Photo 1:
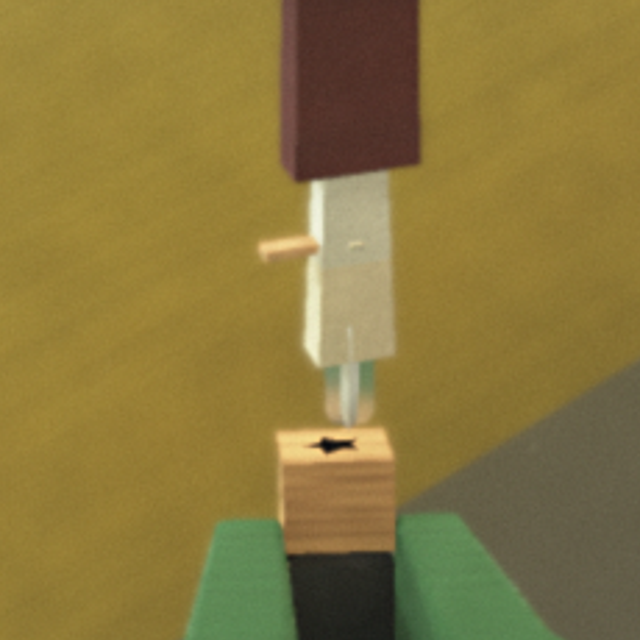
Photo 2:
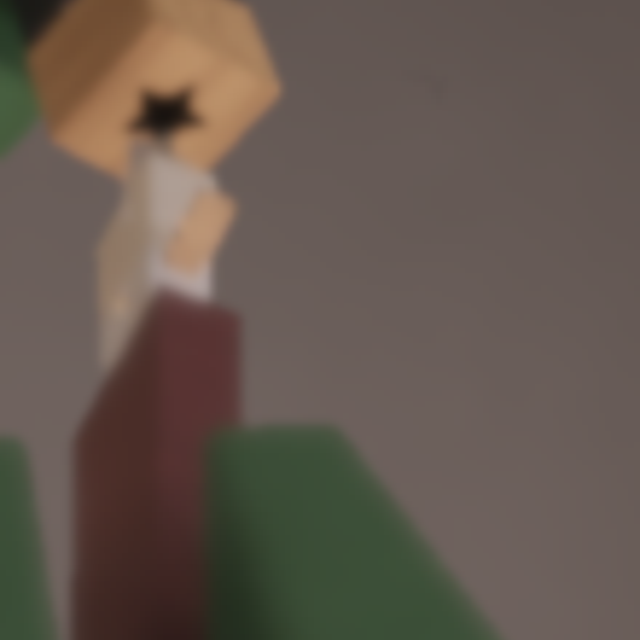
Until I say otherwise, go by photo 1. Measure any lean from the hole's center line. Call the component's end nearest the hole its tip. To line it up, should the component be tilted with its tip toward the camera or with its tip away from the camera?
Tilt it 15° with its tip toward the camera.

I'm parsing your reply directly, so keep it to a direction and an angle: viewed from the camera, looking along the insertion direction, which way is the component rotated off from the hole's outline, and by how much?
counterclockwise 13°

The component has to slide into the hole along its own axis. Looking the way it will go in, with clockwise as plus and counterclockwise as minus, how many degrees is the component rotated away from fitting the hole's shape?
-13°

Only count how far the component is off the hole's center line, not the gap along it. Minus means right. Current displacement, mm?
-1.2 mm

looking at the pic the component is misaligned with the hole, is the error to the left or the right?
to the right
